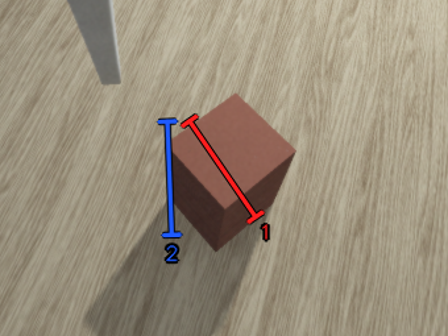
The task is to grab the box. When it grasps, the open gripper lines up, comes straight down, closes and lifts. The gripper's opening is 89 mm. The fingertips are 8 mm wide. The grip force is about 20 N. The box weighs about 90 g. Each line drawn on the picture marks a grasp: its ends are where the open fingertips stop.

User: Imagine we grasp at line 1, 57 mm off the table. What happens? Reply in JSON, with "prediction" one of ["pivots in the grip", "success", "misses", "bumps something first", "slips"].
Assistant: {"prediction": "success"}
